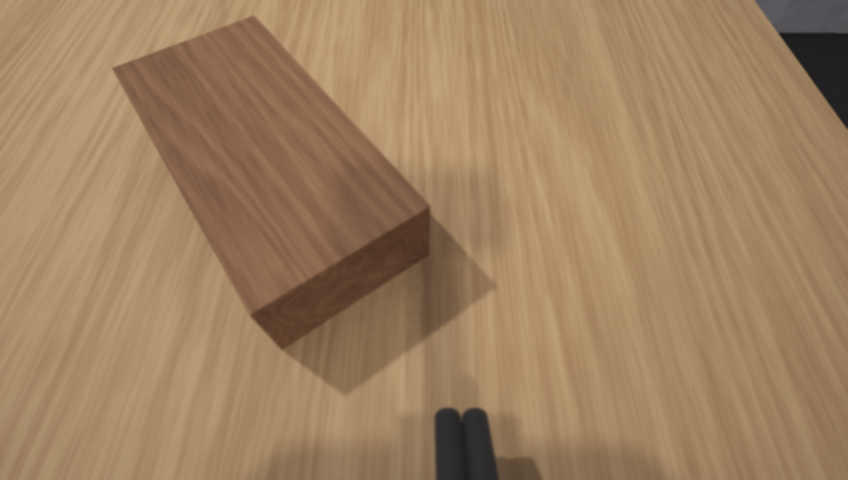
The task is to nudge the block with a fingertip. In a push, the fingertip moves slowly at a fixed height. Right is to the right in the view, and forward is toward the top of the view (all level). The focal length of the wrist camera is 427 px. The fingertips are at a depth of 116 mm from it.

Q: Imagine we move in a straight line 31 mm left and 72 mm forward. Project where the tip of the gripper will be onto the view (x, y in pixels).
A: (367, 205)

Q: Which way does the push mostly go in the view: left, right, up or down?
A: up

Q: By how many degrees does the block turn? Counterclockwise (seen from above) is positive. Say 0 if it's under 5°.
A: 8
